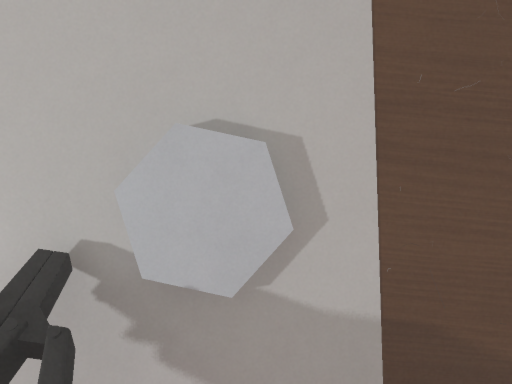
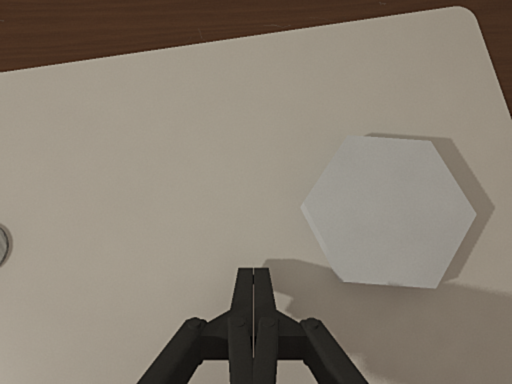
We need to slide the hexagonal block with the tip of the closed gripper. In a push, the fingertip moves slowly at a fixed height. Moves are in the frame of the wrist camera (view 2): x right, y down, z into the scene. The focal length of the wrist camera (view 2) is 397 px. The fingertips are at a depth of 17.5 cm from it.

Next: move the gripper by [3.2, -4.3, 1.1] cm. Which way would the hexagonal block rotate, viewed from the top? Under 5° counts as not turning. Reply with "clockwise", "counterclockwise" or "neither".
clockwise

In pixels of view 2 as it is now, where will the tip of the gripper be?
[322, 181]

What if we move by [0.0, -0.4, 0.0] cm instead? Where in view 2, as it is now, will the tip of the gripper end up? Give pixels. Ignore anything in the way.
[253, 269]

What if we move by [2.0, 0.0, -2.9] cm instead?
[308, 294]
